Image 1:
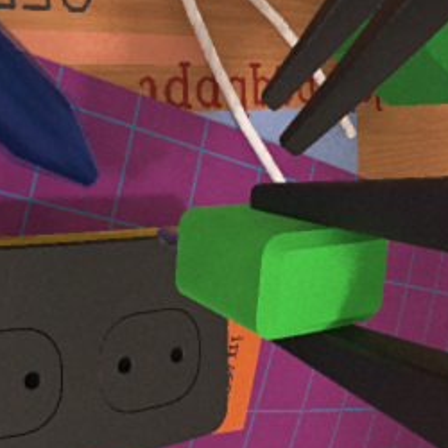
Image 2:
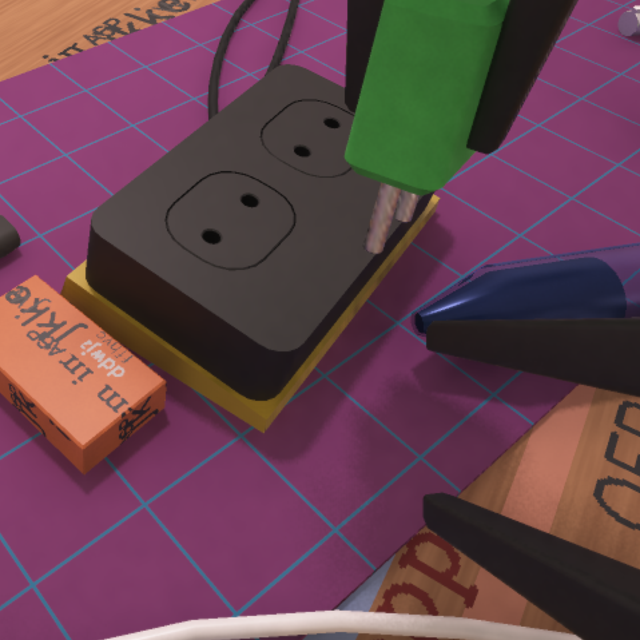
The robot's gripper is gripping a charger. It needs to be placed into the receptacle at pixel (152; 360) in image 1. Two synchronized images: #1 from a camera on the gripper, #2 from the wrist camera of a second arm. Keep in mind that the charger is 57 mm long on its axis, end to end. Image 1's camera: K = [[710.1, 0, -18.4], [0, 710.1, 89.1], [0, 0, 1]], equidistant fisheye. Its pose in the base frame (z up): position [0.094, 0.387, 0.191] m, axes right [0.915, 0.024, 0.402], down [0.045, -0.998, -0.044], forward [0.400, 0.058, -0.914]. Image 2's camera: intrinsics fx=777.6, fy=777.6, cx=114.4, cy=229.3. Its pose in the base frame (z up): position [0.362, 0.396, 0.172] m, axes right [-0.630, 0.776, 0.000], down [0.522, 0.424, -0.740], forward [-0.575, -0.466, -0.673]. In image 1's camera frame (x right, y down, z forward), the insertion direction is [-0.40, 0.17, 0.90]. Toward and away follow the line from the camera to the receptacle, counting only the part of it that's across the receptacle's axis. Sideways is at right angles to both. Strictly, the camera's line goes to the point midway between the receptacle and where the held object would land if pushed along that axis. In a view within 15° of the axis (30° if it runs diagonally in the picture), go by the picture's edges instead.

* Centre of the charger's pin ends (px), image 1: (195, 231)
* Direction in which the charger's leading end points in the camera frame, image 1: [-0.22, 0.00, 0.98]
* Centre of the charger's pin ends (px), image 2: (387, 233)
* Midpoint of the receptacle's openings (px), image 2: (231, 217)
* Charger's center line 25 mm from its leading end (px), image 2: (417, 135)
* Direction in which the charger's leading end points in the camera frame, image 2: [-0.08, 0.85, 0.52]
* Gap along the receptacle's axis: 21.5 mm
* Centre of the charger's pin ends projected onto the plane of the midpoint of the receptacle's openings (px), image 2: (357, 291)
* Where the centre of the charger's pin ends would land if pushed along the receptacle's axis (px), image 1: (146, 231)

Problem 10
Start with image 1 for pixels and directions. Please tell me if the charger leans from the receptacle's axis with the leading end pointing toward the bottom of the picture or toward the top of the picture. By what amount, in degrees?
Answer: 12.4° up

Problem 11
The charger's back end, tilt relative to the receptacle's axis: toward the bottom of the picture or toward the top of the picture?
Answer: Down

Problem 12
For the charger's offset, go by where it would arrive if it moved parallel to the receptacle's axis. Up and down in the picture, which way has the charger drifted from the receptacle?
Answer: Up

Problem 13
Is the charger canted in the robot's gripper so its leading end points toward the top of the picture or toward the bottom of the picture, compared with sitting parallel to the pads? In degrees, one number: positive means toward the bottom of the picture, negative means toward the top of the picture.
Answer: 0.0

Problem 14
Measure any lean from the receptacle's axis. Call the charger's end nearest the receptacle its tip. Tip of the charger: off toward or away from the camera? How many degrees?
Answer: Away, 9.0°

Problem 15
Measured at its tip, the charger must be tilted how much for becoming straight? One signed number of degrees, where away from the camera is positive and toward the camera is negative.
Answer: -9.0°

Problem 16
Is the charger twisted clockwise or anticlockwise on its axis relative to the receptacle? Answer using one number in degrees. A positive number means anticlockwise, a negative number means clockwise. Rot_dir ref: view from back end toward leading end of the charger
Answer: 0.5
